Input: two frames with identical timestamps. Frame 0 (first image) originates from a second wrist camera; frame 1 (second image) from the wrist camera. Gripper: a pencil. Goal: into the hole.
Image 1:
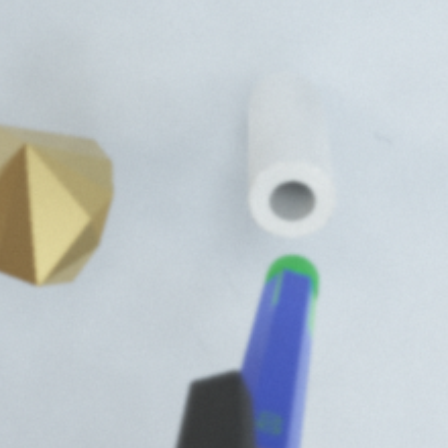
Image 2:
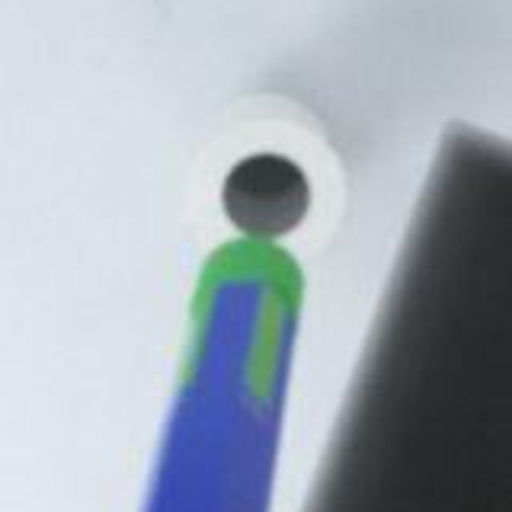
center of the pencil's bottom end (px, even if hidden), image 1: (293, 278)
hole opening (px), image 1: (292, 201)
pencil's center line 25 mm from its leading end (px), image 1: (283, 326)
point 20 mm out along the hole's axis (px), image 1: (296, 250)
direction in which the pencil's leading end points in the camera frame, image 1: [0.09, -0.45, 0.89]
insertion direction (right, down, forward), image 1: [-0.01, -0.68, 0.73]
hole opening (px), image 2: (266, 196)
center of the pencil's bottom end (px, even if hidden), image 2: (252, 279)
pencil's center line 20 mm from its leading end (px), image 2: (229, 384)
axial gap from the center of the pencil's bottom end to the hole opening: 35.6 mm
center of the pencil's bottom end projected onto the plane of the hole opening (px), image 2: (254, 228)
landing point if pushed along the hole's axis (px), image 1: (287, 186)
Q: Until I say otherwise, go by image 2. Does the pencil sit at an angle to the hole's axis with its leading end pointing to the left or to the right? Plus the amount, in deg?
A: right, 5°
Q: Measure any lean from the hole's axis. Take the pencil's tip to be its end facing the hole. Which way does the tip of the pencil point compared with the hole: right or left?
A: Right
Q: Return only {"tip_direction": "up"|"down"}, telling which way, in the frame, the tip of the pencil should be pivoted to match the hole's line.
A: {"tip_direction": "down"}
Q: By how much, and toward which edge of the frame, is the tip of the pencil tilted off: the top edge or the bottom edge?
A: 16° toward the top edge
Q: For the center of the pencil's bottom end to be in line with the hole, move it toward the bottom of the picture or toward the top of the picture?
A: up
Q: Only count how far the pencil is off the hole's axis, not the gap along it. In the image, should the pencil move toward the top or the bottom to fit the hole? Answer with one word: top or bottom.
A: top
